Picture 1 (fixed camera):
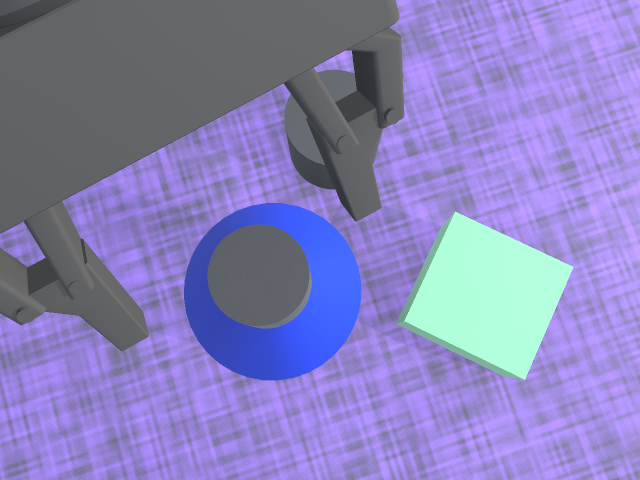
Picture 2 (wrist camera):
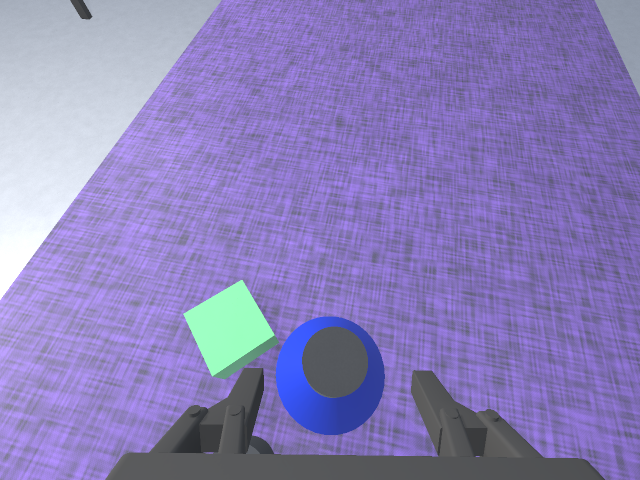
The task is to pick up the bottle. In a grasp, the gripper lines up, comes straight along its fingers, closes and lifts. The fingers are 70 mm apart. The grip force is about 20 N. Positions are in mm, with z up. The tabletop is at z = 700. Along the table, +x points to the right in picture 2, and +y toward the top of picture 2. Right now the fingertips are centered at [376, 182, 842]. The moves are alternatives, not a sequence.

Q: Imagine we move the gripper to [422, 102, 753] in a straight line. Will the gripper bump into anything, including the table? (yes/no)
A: no

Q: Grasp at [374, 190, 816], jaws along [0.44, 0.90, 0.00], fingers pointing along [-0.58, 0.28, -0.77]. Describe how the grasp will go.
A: It's held firmly, and lifts cleanly.

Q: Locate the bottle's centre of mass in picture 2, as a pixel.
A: [327, 376]
